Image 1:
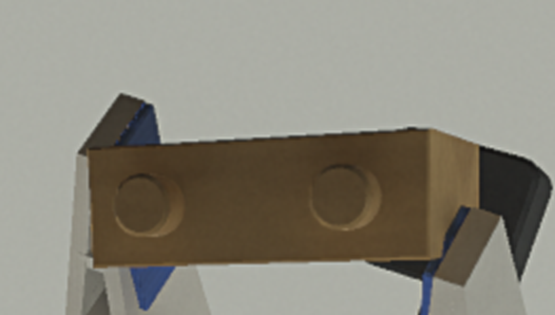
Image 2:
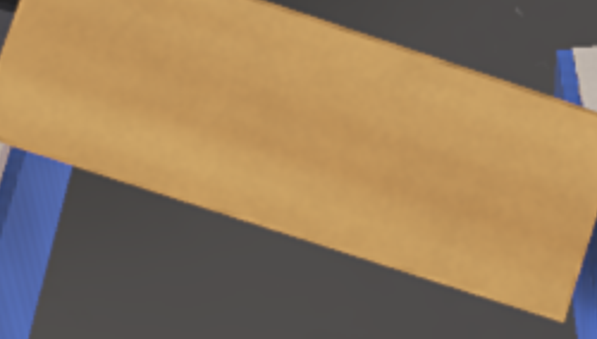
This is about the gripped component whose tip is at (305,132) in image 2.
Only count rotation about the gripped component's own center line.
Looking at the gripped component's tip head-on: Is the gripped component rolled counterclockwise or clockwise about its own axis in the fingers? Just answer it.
counterclockwise

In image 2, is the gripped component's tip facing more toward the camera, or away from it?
away

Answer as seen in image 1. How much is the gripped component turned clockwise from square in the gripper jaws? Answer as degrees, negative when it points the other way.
-20

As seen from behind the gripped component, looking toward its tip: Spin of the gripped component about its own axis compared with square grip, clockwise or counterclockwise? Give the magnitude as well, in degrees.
20 deg clockwise
